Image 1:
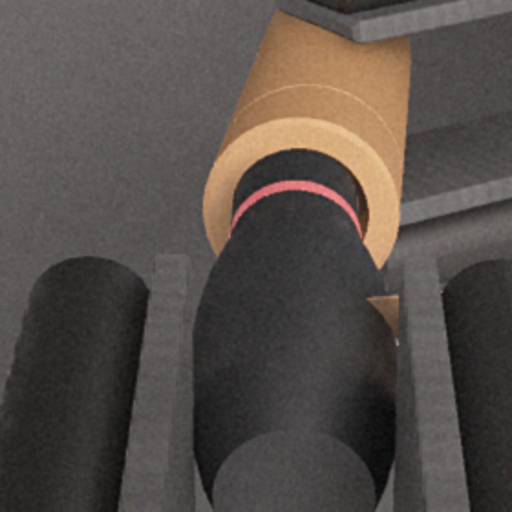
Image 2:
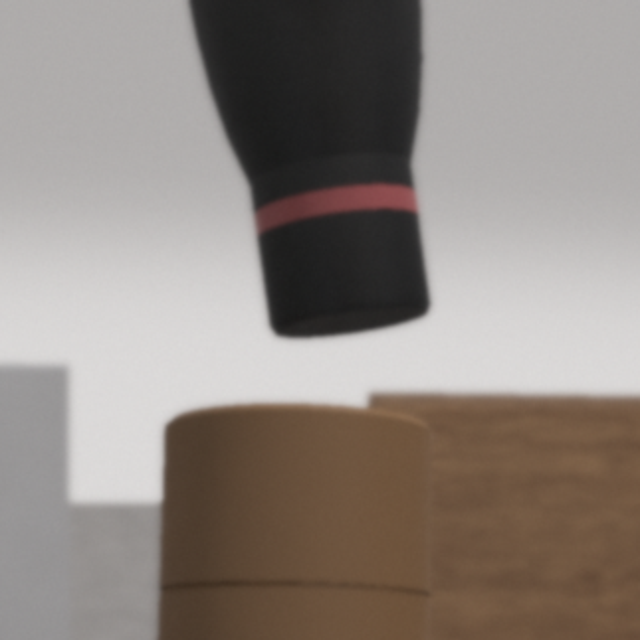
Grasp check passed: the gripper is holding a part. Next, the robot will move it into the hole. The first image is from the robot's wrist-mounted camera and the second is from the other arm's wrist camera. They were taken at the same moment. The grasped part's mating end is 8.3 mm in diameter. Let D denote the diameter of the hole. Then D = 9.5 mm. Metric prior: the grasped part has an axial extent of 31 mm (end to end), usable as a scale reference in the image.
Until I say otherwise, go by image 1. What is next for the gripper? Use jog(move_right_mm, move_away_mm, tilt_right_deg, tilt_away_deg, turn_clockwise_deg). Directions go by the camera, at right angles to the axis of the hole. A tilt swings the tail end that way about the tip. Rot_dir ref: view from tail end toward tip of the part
jog(0.5, 2.5, -6, -8, 0)
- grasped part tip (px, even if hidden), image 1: (295, 203)
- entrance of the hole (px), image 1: (300, 214)
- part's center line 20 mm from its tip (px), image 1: (294, 372)
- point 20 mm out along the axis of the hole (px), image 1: (274, 328)
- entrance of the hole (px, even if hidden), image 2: (298, 424)
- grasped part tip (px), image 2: (351, 324)
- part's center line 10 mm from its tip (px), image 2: (323, 129)
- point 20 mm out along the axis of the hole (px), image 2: (307, 38)
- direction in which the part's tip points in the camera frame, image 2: [0.14, 0.99, -0.03]
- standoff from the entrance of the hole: 5.1 mm
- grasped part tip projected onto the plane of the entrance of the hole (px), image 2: (349, 424)
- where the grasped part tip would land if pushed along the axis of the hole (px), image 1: (301, 178)

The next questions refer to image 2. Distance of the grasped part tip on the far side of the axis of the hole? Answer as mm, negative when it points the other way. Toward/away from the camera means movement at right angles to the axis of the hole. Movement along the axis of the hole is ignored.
-0.3
